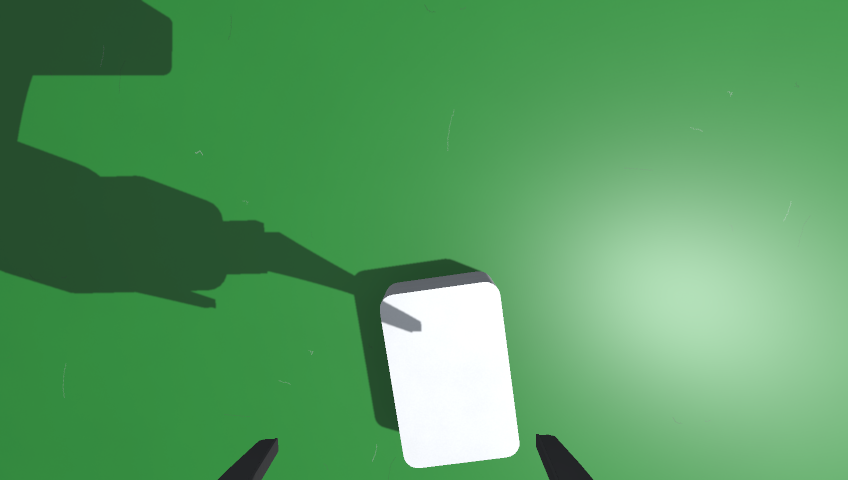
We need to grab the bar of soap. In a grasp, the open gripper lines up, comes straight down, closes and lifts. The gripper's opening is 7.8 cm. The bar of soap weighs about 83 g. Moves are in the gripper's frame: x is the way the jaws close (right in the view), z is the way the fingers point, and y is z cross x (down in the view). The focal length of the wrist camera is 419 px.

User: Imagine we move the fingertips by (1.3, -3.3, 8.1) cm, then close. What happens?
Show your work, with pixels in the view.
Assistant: Open fingertips: (360, 281) and (521, 277)
Their height above the table: 0.3 cm
Way in: clear.
The fingers overlap it by 2.1 cm from their tips.
They meet a corner or a slope.
That's too steep for friction to hold.
Answer: It slips out as the fingers close.

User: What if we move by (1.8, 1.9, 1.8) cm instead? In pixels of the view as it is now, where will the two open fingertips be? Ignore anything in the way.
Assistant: (352, 463) and (575, 460)

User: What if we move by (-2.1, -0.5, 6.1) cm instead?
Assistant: (280, 352) and (454, 349)

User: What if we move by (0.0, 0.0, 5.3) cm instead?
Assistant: (323, 370) and (505, 367)

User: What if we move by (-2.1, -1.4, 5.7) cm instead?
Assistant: (275, 336) and (454, 332)

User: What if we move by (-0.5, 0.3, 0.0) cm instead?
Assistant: (261, 452) and (518, 448)
